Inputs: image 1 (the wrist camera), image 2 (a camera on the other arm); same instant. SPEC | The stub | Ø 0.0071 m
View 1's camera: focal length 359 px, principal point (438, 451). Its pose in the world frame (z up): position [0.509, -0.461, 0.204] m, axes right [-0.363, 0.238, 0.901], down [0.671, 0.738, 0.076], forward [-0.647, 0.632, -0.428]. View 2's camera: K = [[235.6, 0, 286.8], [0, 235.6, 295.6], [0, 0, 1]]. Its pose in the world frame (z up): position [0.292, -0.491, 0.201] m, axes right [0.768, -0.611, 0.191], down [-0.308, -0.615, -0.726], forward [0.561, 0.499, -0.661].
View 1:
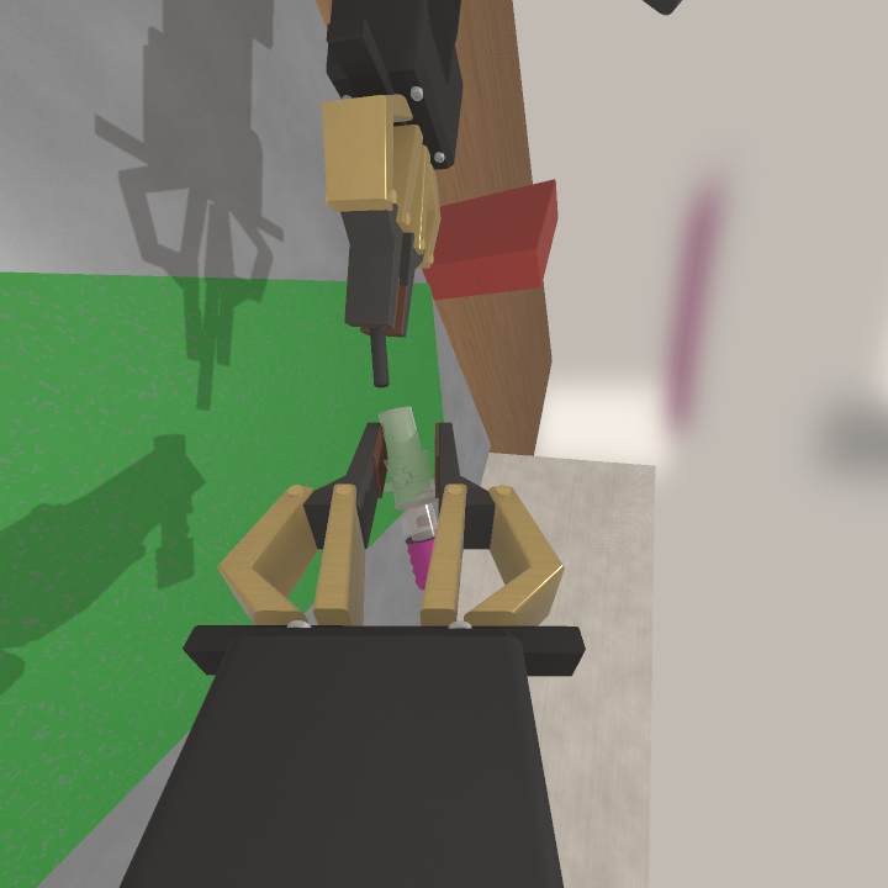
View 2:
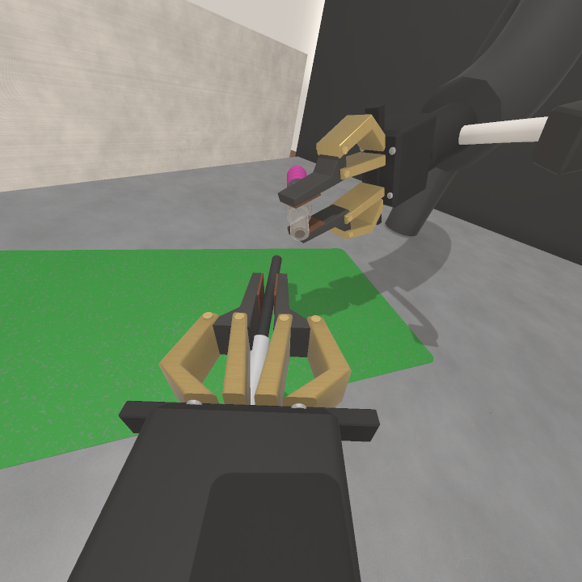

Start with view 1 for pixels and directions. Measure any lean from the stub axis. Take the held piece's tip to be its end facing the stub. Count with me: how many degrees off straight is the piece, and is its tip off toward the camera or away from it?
3.3 degrees, toward the camera.
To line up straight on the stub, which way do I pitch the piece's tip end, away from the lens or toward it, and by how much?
Away from the lens, 3.3°
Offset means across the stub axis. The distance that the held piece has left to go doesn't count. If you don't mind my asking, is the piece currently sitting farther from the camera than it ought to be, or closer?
closer
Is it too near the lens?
Yes
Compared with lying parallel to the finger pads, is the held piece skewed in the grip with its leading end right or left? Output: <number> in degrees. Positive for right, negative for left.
-13.6
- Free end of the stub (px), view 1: (381, 386)
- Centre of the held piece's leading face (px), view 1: (394, 410)
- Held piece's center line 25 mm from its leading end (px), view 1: (409, 469)
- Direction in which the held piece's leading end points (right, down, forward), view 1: [-0.24, -0.97, -0.03]
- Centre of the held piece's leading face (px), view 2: (299, 234)
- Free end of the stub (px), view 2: (277, 258)
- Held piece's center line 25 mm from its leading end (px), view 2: (298, 211)
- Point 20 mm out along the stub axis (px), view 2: (280, 241)
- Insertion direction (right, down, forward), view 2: [-0.11, 0.78, -0.62]
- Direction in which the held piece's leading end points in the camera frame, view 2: [0.01, 0.85, -0.52]
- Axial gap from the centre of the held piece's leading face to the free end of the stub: 14.9 mm
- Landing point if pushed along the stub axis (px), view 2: (298, 247)
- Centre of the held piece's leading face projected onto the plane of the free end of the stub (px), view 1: (392, 375)
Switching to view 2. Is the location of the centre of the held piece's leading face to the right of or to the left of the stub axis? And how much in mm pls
13.4 mm right
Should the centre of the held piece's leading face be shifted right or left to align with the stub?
Left
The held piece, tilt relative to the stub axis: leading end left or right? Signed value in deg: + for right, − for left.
7.5
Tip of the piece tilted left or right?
Right
